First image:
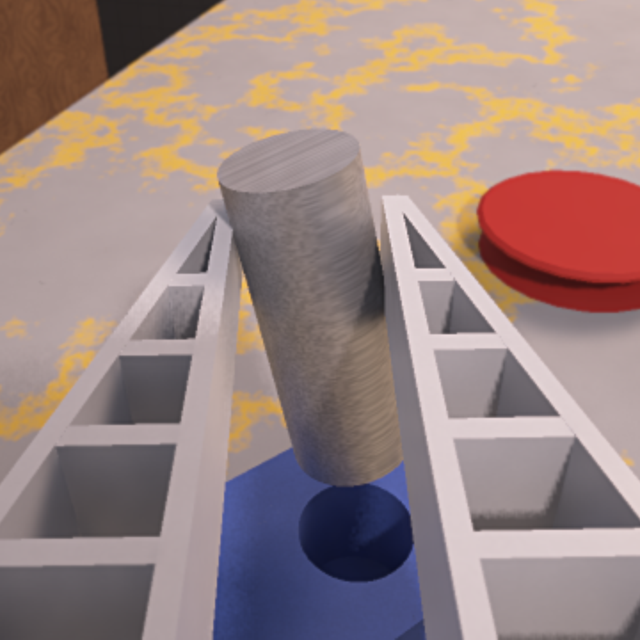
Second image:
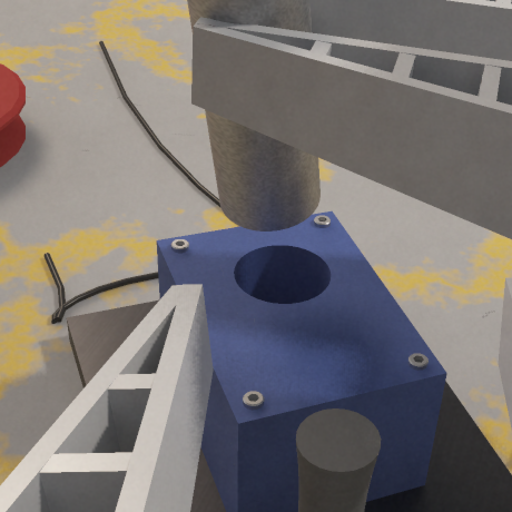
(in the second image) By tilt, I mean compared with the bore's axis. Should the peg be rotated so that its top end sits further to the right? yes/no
yes
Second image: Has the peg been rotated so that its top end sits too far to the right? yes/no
no
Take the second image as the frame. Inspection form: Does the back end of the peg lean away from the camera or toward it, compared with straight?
The back end leans 9° toward the camera.
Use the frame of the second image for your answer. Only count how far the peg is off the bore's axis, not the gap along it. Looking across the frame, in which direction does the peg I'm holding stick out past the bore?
To the left.
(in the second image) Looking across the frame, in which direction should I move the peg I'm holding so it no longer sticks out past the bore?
To the right.
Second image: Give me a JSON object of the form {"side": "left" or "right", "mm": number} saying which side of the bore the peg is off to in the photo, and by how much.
{"side": "left", "mm": 4.1}
